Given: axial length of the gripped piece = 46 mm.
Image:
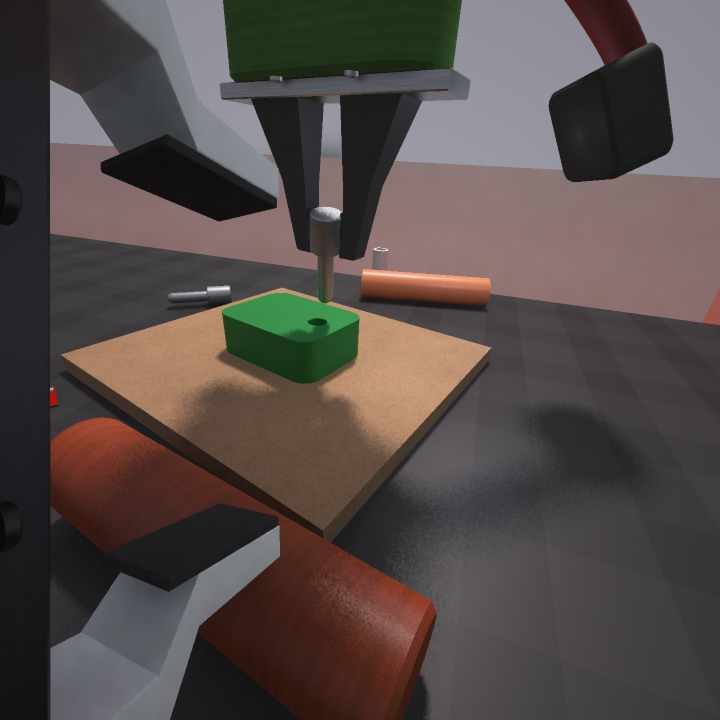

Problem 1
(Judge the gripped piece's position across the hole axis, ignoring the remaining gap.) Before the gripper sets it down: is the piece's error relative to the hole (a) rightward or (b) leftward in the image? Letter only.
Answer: a

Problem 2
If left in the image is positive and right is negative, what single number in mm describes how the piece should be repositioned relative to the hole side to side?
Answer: +4 mm

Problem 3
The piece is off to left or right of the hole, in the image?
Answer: Right

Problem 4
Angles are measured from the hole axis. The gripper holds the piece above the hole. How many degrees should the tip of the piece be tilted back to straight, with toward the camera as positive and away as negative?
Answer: +16°

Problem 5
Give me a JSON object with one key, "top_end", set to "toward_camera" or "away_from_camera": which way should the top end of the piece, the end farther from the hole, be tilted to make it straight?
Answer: {"top_end": "away_from_camera"}

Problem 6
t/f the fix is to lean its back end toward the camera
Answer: false
